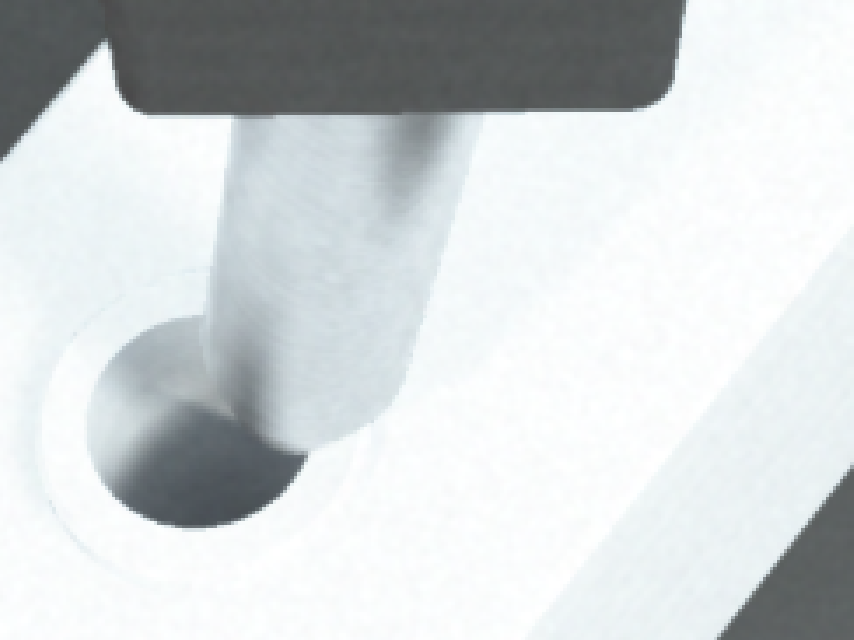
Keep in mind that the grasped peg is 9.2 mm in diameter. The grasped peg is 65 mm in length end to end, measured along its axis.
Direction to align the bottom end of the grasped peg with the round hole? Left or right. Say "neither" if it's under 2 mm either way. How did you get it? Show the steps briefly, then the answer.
Leading end at [295, 394], round hole at [200, 421]
Gap along the axis ≈ 2.6 mm
Pushed straight in, it lands at [300, 420]
Its miss has a component of 97.0 px right
Scale that way ≈ 21.57 px/mm
Offset = 97.0 / 21.57 = 4.5 mm
=> Left

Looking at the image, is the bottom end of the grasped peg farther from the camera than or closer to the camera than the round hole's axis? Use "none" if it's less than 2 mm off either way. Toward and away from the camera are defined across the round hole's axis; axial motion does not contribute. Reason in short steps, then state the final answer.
Leading end at [295, 394], round hole at [200, 421]
Gap along the axis ≈ 2.6 mm
Pushed straight in, it lands at [300, 420]
Its miss has a component of 25.4 px closer to the camera
Scale that way ≈ 19.65 px/mm
Offset = 25.4 / 19.65 = 1.3 mm
=> none

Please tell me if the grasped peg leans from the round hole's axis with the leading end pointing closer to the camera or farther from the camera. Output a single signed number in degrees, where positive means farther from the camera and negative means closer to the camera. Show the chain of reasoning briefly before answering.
Leading end at [295, 394]
20 mm back along its center line: [342, 182]
If it were straight, that would be at [240, 157]
The difference has a component of 45.1 px closer to the camera
At about 22.75 px/mm, that's 45.1 / 22.75 = 2.0 mm
Its back end leans asin(2.0 / 20) = 6° that way, so its leading end points farther from the camera
=> 6

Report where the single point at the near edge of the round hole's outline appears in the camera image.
[227, 525]

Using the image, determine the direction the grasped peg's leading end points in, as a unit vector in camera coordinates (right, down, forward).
[-0.12, 0.18, 0.98]

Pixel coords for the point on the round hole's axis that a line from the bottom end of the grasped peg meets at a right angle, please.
[193, 395]
